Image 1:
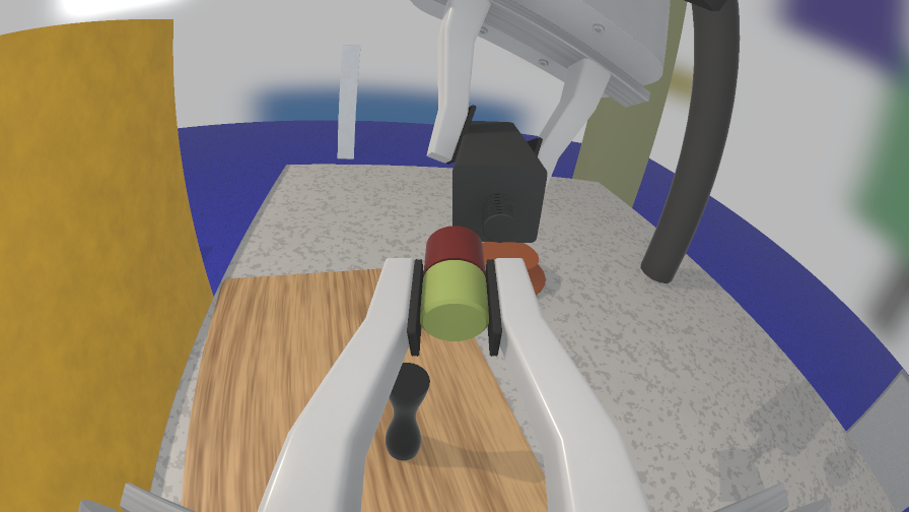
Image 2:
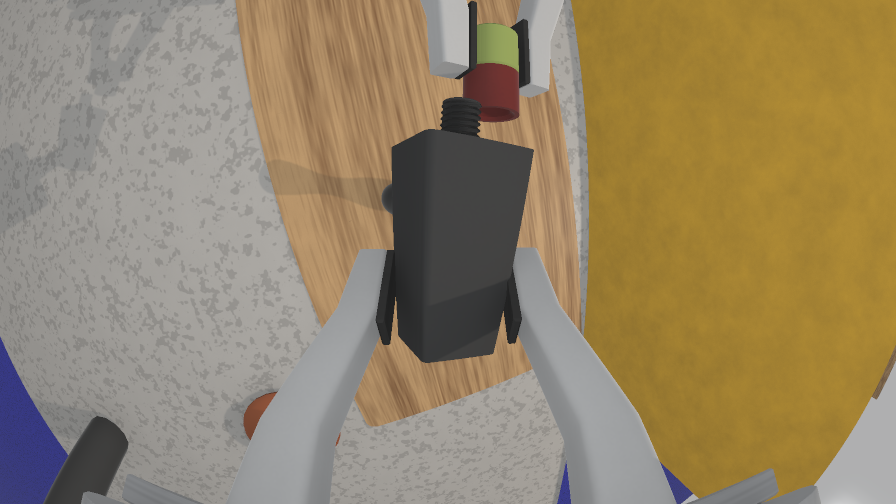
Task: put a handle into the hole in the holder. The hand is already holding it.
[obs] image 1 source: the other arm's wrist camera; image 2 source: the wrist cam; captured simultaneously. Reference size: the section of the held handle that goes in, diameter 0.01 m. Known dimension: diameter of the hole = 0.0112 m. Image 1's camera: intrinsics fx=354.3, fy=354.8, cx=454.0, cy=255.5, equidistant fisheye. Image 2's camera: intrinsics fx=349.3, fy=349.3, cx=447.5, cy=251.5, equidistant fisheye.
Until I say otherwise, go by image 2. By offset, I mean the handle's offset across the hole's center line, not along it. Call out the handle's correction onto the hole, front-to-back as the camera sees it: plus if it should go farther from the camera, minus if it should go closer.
+11.6 mm

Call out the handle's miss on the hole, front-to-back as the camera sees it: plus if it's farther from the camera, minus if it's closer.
-11.6 mm

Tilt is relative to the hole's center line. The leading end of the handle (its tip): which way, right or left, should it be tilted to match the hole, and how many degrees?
Left, 2.6°

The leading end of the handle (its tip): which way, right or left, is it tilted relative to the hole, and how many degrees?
Right, 2.6°
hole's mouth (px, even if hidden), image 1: (454, 248)
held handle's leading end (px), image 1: (500, 229)
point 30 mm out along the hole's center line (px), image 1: (454, 191)
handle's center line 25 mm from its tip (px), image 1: (495, 184)
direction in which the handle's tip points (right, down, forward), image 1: [-0.04, 0.65, -0.76]
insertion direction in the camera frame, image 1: [0.00, 0.67, -0.74]
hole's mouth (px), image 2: (490, 114)
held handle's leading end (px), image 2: (461, 103)
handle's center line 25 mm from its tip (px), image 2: (454, 202)
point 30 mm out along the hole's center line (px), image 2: (488, 221)
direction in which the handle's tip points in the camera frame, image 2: [0.07, -0.99, -0.11]
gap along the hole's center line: 0.7 mm
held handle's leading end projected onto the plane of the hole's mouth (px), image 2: (461, 100)
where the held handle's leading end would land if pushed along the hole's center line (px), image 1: (500, 230)

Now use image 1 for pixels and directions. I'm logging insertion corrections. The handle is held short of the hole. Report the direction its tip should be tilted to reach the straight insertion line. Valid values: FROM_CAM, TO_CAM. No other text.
FROM_CAM

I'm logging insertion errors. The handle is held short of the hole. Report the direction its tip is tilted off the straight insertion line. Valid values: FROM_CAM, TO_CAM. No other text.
TO_CAM
